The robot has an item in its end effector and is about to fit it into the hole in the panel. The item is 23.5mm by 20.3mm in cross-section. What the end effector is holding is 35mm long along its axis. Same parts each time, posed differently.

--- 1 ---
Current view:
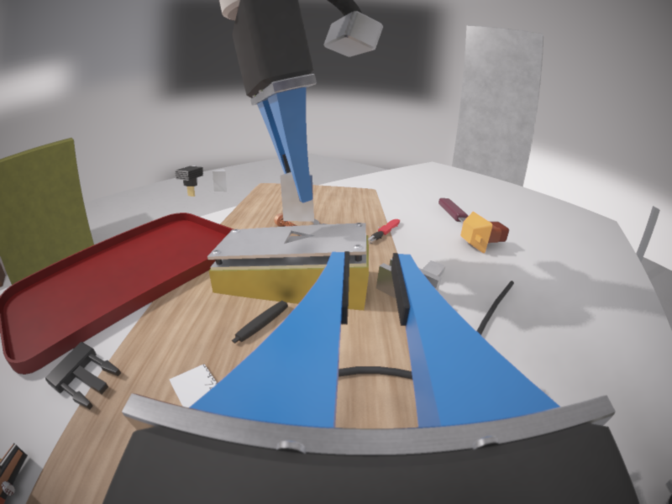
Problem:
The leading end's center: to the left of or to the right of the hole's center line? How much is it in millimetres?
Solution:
right, 5.2 mm
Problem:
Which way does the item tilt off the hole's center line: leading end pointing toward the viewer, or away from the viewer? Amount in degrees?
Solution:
away, 0.8°
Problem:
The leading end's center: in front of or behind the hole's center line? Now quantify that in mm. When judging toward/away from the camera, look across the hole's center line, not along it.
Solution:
behind, 0.8 mm
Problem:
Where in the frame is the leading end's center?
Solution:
(300, 217)
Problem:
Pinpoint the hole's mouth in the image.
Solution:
(296, 236)
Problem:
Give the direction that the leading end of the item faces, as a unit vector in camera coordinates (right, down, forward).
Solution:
[0.01, 0.89, 0.45]
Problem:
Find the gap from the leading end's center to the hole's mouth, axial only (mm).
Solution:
14.4 mm

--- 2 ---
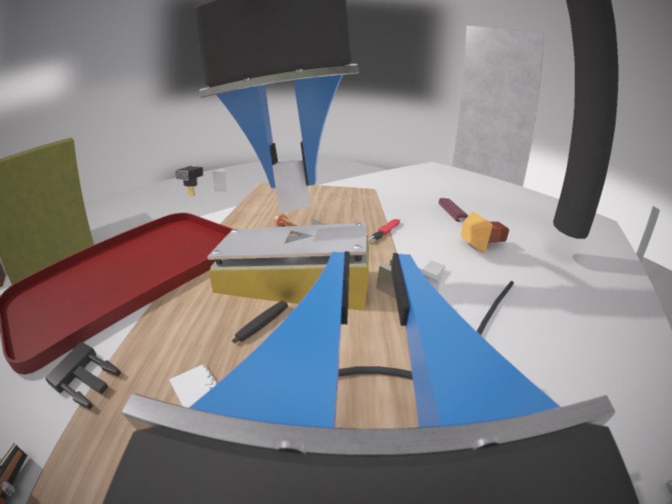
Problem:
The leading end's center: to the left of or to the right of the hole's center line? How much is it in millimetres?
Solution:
0.0 mm
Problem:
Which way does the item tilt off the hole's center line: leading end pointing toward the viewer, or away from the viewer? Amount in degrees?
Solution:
0.0°
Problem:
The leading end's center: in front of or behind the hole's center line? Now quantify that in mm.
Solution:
0.0 mm
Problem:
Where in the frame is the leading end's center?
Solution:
(292, 207)
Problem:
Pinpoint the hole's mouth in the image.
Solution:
(296, 236)
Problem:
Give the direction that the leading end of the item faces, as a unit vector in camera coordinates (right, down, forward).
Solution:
[0.08, 0.89, 0.45]
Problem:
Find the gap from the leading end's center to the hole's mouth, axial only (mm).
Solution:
23.8 mm

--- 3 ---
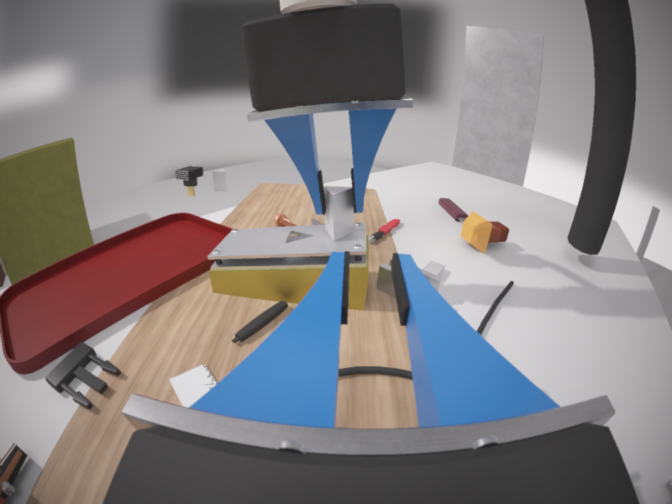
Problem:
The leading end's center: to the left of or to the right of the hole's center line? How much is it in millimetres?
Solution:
right, 31.9 mm
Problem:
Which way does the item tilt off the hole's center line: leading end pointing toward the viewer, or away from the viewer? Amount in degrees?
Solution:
away, 2.1°
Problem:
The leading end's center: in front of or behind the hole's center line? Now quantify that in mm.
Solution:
in front, 4.6 mm
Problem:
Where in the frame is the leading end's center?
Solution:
(337, 233)
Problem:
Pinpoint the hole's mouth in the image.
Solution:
(296, 236)
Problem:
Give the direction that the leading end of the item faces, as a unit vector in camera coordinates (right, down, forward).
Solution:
[0.03, 0.88, 0.48]
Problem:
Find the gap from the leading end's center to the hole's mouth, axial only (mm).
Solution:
0.7 mm

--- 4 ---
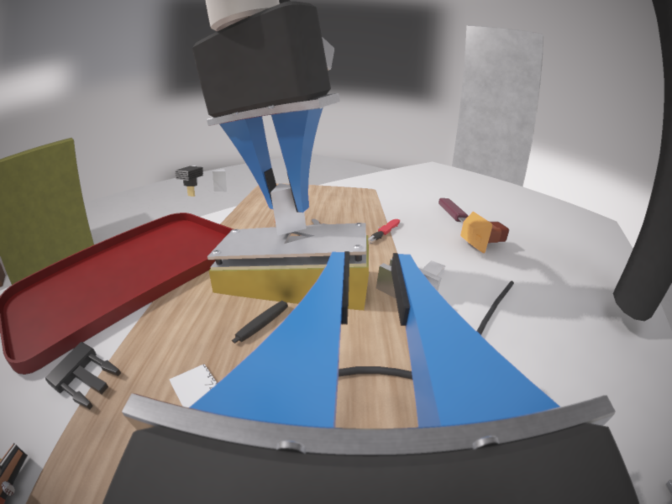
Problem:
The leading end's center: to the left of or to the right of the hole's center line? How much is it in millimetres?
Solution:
left, 4.6 mm
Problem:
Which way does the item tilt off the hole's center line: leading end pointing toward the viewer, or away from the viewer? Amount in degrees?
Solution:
away, 2.1°
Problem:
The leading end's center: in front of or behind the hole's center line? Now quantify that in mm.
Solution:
behind, 8.4 mm
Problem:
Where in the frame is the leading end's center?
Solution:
(289, 229)
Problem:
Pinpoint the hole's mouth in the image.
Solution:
(296, 236)
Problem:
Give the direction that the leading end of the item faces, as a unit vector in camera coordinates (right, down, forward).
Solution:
[0.07, 0.87, 0.48]
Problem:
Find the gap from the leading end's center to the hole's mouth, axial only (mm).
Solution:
3.8 mm

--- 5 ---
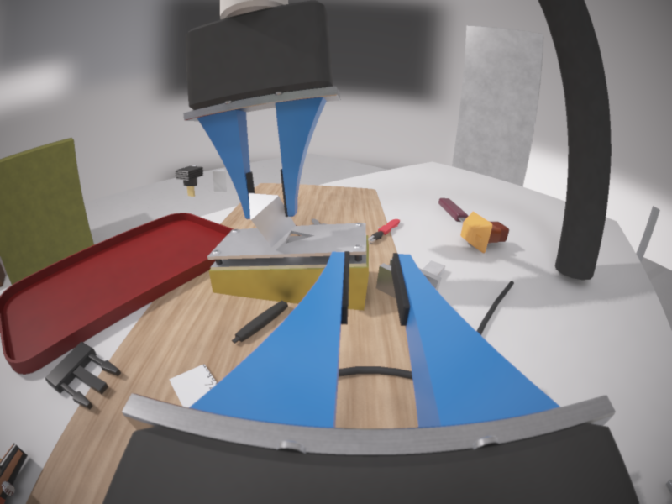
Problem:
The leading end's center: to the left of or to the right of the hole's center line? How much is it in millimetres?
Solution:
left, 12.9 mm
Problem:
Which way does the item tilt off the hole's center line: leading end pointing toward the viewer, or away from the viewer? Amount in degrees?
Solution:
away, 31.0°
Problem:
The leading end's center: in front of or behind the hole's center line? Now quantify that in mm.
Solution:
in front, 9.0 mm
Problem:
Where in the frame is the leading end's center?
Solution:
(278, 231)
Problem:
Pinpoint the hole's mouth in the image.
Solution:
(296, 236)
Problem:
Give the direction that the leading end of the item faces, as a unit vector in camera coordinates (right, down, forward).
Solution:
[0.21, 0.48, 0.85]
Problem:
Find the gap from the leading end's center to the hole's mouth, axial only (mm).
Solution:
10.1 mm

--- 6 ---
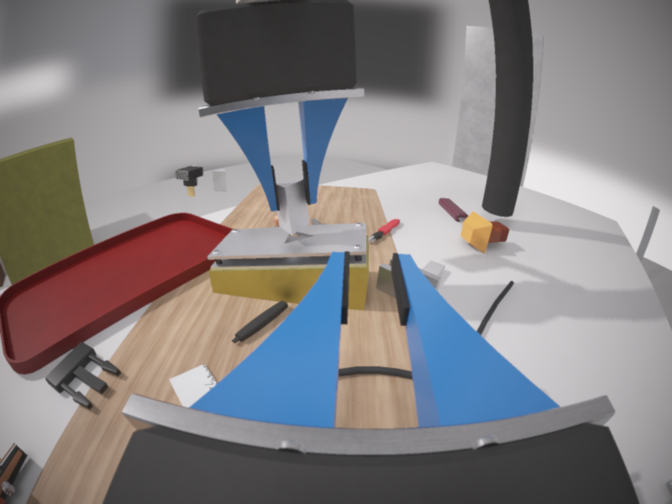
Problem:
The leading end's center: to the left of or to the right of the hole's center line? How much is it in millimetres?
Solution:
left, 1.4 mm
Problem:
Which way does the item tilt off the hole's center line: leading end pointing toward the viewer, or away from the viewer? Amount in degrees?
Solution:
0.0°
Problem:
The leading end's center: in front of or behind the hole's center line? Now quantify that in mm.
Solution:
in front, 5.3 mm
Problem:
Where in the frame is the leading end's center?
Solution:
(293, 228)
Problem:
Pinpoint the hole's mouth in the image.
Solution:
(296, 236)
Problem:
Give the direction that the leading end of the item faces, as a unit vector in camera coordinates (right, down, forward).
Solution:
[0.08, 0.89, 0.45]
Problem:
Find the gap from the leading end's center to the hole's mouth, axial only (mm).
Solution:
9.3 mm

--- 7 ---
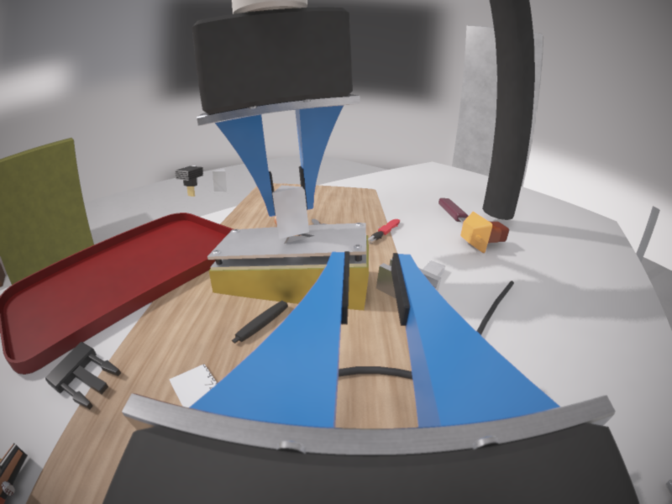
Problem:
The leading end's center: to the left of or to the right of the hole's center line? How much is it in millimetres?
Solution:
left, 3.1 mm
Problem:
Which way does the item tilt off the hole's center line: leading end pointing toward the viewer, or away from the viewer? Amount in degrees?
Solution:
toward, 1.6°
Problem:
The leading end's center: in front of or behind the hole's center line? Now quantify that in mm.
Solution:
in front, 2.1 mm
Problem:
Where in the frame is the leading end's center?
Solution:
(291, 232)
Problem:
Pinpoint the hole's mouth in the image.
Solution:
(296, 236)
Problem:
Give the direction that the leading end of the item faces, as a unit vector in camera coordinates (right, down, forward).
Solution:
[0.07, 0.90, 0.42]
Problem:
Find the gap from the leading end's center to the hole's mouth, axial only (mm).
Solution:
4.6 mm

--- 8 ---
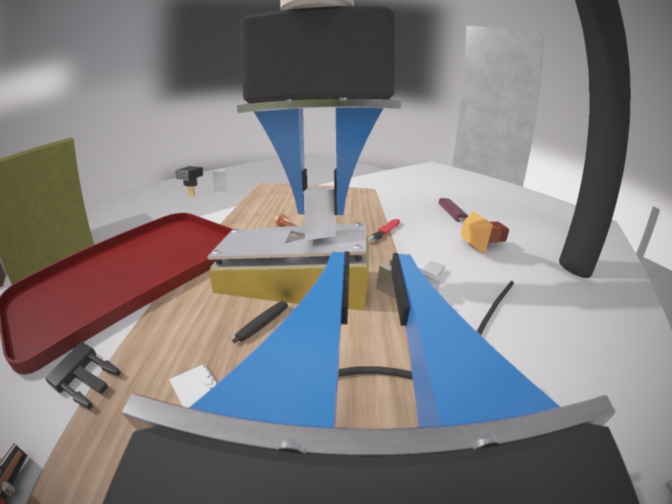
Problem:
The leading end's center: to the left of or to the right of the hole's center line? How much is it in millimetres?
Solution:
right, 15.6 mm
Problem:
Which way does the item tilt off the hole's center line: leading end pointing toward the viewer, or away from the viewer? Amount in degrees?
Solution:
toward, 4.8°
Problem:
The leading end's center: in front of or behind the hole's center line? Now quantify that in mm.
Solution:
in front, 11.3 mm
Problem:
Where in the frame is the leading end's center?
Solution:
(317, 235)
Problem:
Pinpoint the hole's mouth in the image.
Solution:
(296, 236)
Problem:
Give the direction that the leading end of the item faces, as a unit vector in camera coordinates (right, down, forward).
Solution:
[0.00, 0.93, 0.36]
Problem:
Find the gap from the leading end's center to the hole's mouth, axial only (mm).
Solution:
3.3 mm
